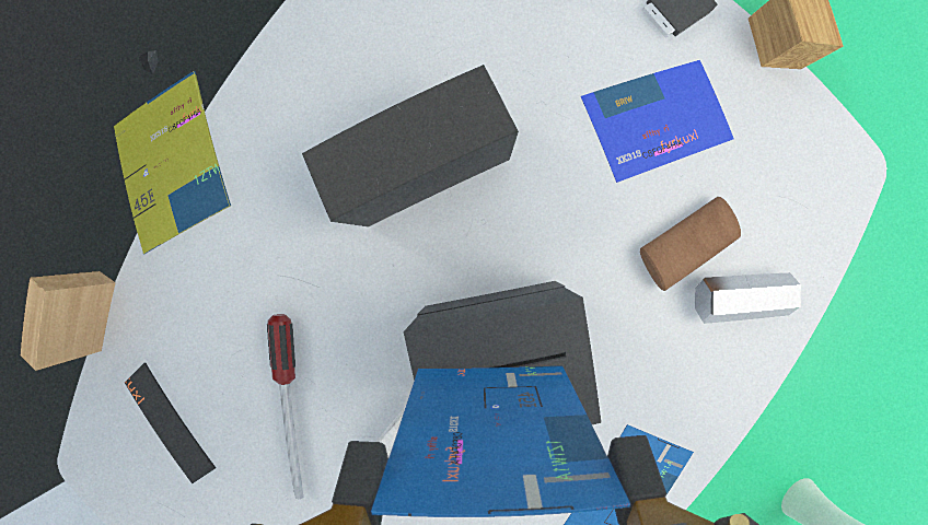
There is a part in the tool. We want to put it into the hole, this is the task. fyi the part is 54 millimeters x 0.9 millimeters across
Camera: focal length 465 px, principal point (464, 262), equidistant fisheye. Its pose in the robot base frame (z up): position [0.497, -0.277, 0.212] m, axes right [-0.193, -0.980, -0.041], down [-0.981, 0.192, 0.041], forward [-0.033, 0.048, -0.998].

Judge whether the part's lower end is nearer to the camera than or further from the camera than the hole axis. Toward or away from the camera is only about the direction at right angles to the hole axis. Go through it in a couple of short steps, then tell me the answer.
Tip at (490, 368), hole at (498, 368)
Gap along the axis ≈ 12.3 mm
Pushed straight in, it lands at (490, 360)
Its miss has a component of 8.3 px nearer to the camera
Scale that way ≈ 2.4 px/mm
Offset = 8.3 / 2.4 = 3.5 mm
Final answer: Nearer

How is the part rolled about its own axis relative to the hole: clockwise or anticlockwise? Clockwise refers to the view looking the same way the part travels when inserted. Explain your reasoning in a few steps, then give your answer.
Across its tip, its midline runs from (422, 369) to (558, 366)
Matched to the hole, that would run from (423, 380) to (558, 355)
So it's rolled about 10° clockwise
Final answer: Clockwise

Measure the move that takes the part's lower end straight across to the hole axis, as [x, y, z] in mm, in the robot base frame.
[-3.7, -2.5, 0.0]

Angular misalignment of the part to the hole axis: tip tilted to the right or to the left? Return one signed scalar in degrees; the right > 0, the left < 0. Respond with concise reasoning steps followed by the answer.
Tip at (490, 368)
50 mm back along its center line: (495, 433)
If it were straight, that would be at (493, 417)
The difference has a component of 1.3 px to the right
At about 3.71 px/mm, that's 1.3 / 3.71 = 0.4 mm
Its tail end leans asin(0.4 / 50) = 0° that way
Final answer: 0

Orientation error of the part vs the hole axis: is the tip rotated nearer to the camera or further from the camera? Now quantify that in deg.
Nearer, 6 degrees

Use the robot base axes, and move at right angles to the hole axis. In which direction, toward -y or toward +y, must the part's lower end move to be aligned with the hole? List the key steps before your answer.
Move to the right ≈ 2.9 mm, along [-0.10, -1.00, 0.00]
Move further from the camera ≈ 3.5 mm, along [-1.00, 0.10, 0.00]
y: 2.9 × -1.0 + 3.5 × 0.1 = -2.6 mm
Final answer: -y
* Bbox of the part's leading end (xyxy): [422, 365, 558, 370]
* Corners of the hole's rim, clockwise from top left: (433, 378), (562, 353), (563, 357), (433, 381)
